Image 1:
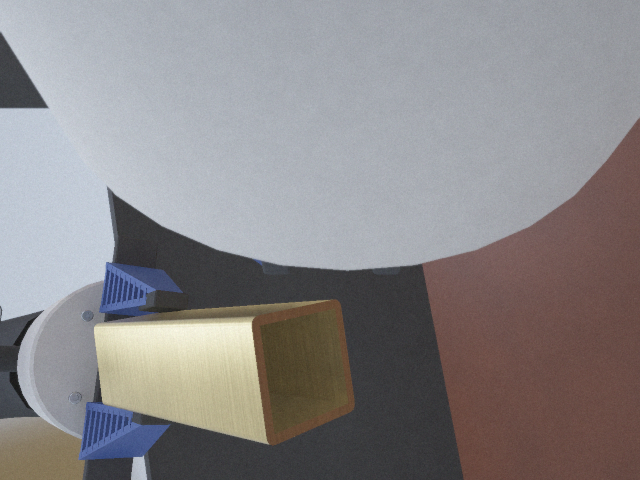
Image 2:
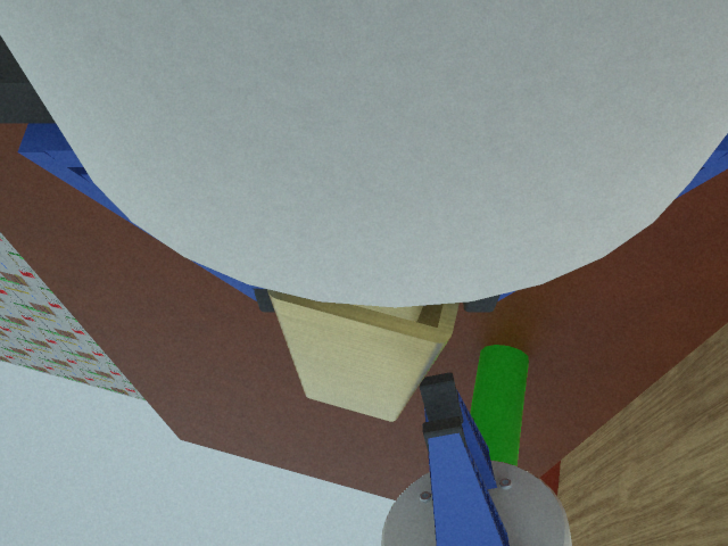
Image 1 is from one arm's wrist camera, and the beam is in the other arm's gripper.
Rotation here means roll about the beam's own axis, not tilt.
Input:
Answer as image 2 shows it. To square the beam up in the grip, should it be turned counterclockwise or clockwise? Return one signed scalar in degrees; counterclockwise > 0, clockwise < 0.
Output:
15

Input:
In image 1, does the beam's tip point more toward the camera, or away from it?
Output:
toward

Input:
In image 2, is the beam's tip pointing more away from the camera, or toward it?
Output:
away

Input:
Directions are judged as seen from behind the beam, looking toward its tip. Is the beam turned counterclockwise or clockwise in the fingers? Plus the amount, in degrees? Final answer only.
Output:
clockwise, 15°
